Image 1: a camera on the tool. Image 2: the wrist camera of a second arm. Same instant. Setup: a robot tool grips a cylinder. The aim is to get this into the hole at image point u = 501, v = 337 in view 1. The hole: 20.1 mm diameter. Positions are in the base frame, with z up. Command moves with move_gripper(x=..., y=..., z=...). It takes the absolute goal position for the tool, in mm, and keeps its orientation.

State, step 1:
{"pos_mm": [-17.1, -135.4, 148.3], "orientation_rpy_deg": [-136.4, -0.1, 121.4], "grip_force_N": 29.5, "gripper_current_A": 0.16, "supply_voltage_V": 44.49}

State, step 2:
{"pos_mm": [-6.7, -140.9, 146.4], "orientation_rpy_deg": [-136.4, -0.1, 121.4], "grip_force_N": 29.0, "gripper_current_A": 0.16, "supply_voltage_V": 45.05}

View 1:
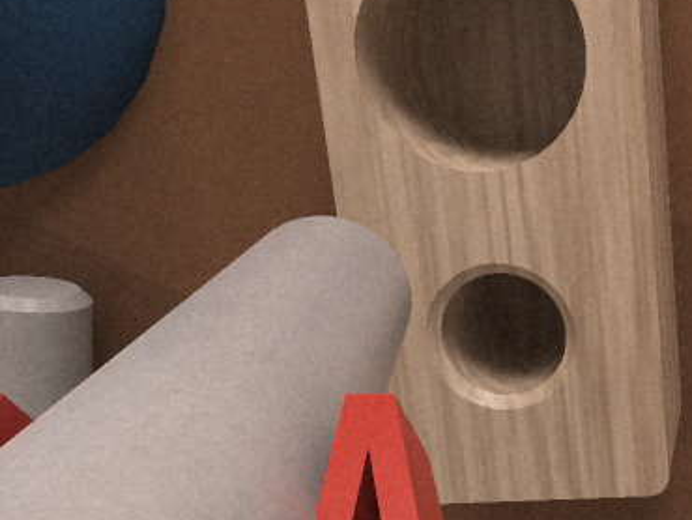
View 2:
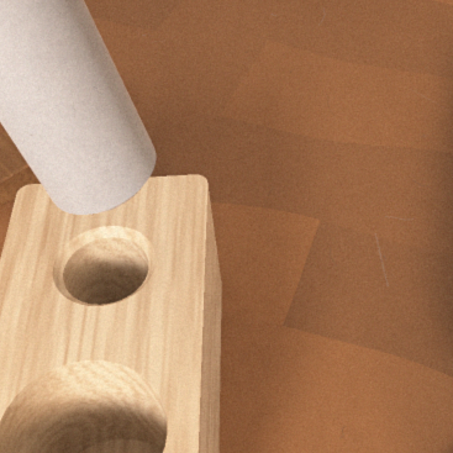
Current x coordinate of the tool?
-6.7
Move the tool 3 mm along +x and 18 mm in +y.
move_gripper(x=-3.7, y=-122.9, z=146.4)
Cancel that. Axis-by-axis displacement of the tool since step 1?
[10.4, -5.5, -1.9]
